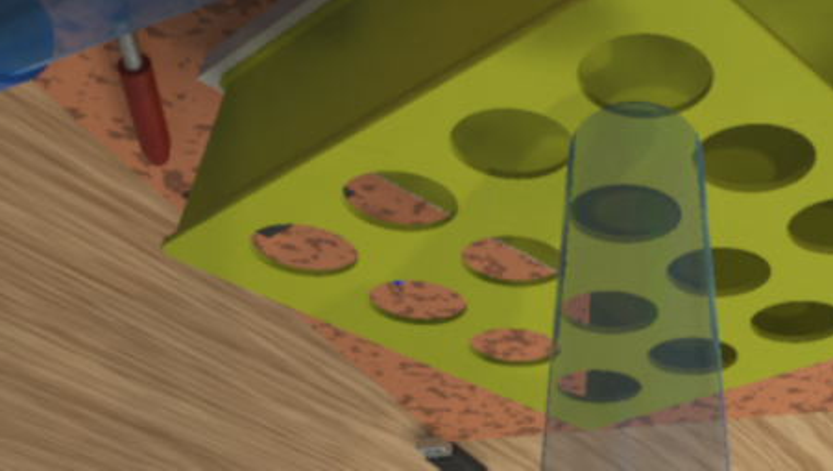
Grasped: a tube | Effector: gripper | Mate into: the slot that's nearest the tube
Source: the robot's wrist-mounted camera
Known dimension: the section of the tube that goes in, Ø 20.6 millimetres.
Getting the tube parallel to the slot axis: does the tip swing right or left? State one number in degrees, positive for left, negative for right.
-1
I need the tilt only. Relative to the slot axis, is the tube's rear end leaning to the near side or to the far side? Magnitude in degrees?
near side, 18°
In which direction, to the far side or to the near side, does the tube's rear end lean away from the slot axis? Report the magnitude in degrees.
near side, 18°
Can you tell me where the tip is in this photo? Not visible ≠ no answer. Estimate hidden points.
(635, 151)
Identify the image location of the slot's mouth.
(645, 78)
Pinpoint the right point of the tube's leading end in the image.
(695, 152)
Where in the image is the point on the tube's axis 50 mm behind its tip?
(635, 429)
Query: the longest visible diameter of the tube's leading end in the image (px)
120 px
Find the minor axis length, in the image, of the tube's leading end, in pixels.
94 px
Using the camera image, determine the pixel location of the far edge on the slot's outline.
(644, 118)
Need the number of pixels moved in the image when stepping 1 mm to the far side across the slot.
3.8
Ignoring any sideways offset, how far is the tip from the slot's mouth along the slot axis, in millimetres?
14.6 mm
